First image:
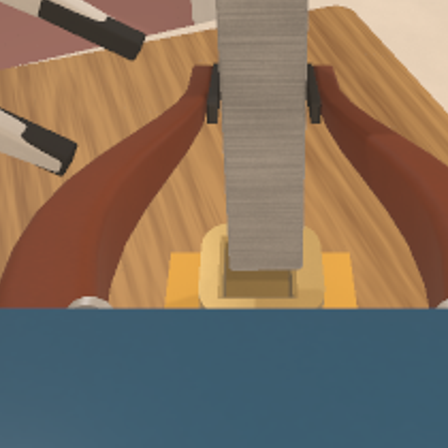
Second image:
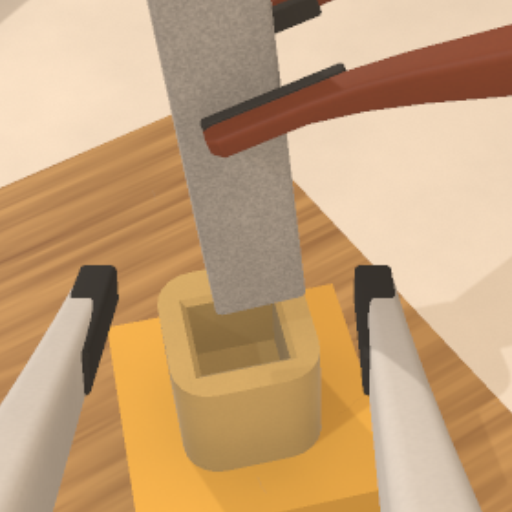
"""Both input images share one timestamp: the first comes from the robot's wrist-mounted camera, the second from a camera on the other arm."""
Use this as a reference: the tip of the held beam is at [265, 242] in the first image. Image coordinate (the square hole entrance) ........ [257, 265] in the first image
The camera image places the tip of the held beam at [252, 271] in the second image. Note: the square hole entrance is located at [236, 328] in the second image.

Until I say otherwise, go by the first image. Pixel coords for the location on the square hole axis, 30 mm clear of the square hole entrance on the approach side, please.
[257, 194]
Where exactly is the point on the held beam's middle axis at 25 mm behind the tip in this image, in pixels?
[264, 174]
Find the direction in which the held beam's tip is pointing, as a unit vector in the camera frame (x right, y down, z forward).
[0.02, 0.86, 0.50]
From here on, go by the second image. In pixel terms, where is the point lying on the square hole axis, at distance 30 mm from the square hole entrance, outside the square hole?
[228, 240]
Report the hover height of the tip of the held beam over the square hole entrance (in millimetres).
16.1
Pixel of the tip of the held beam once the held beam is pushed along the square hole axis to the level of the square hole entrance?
[256, 316]
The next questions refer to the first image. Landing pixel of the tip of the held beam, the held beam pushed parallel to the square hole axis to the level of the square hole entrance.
[265, 279]
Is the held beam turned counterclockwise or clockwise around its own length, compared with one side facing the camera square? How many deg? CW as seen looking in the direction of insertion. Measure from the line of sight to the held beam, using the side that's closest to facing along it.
0°
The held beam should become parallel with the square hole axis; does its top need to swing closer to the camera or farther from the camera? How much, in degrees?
3° closer
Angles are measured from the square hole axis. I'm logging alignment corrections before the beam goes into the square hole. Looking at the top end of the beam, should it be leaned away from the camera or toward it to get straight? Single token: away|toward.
toward
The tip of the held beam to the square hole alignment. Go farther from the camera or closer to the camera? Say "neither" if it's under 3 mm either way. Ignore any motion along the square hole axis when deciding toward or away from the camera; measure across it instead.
farther
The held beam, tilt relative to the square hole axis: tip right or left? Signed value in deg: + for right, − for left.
+1
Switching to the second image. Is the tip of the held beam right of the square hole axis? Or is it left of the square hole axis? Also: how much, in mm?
4.7 mm right
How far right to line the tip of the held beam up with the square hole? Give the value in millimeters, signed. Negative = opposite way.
-4.7
